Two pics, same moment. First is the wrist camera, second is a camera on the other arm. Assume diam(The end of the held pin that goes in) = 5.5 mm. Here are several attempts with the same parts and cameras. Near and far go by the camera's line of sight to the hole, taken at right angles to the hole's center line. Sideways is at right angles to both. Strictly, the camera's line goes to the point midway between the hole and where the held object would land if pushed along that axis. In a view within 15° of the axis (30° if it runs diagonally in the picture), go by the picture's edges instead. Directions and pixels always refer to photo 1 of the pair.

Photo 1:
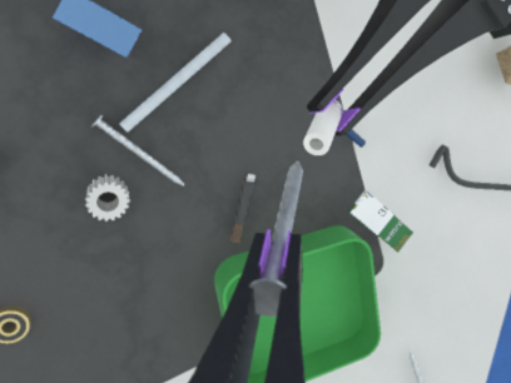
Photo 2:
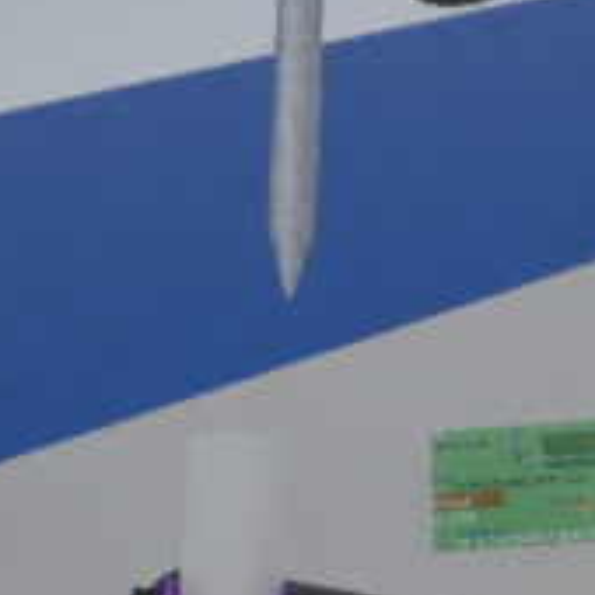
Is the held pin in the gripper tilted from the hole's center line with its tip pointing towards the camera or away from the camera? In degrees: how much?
away, 11°
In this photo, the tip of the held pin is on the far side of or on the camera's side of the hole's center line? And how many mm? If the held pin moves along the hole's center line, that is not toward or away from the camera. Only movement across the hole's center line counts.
camera's side, 1.4 mm
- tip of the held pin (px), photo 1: (297, 161)

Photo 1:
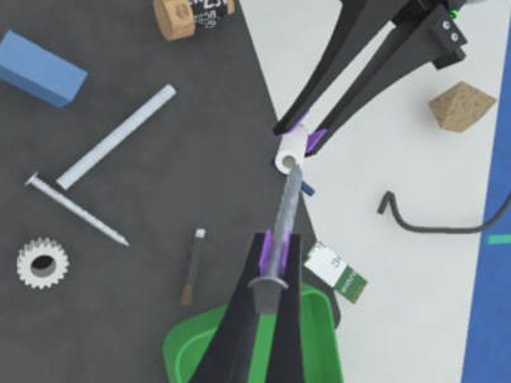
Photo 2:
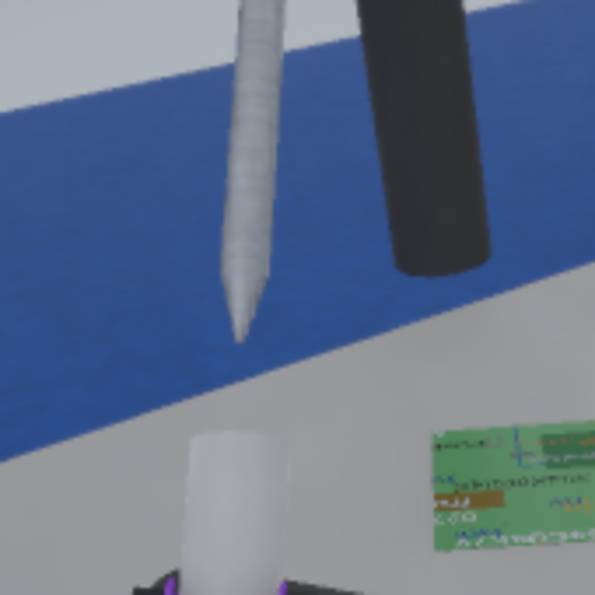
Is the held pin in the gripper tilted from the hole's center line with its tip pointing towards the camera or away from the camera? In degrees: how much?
0°
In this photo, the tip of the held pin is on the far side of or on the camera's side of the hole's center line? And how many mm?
camera's side, 4.9 mm
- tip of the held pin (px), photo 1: (297, 164)

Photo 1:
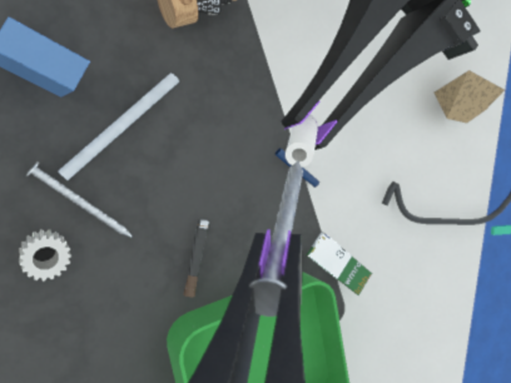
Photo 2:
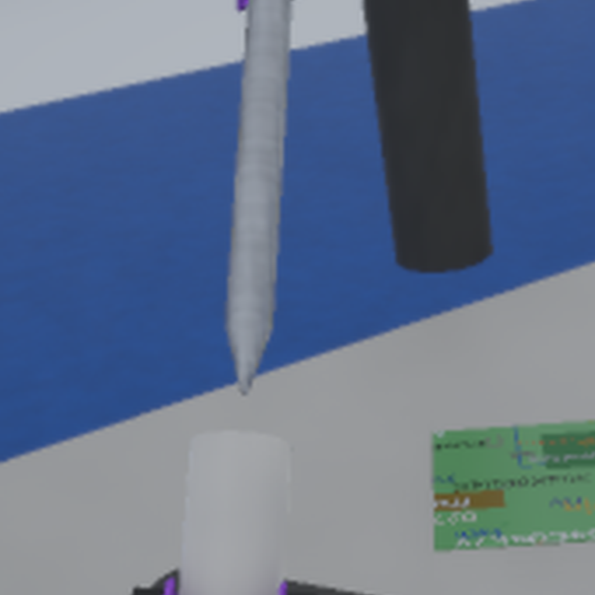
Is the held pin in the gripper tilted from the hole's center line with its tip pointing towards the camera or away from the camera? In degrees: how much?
0°
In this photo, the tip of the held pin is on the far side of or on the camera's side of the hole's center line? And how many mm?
0.0 mm
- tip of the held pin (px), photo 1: (297, 161)

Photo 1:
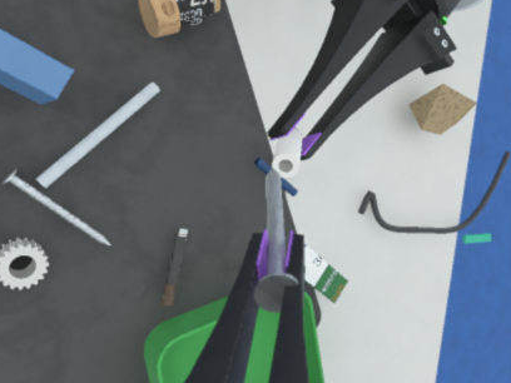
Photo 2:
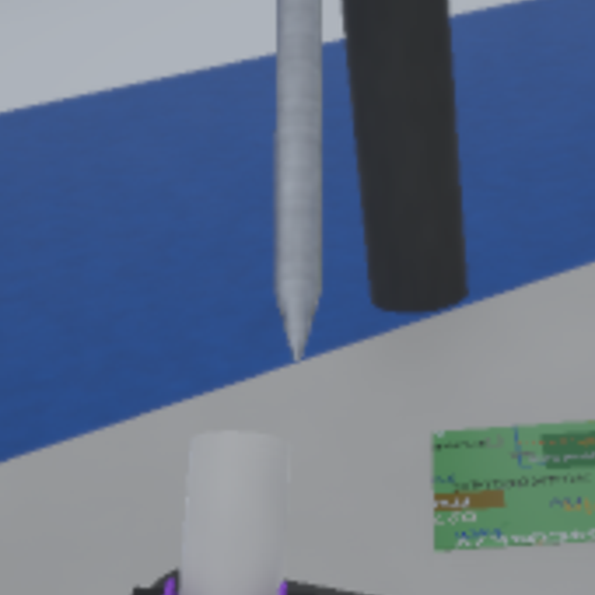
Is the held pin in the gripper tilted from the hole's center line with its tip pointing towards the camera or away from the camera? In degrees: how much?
away, 4°
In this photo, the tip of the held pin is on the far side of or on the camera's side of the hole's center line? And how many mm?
camera's side, 3.0 mm
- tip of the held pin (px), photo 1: (273, 168)
